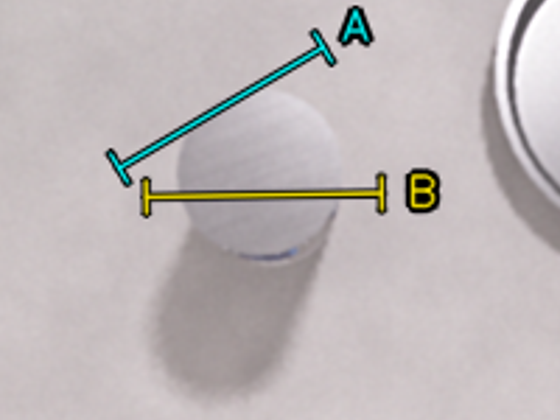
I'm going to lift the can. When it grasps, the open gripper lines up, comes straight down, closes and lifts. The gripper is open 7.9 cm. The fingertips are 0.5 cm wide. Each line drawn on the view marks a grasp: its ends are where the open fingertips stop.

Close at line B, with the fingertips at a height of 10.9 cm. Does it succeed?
Yes
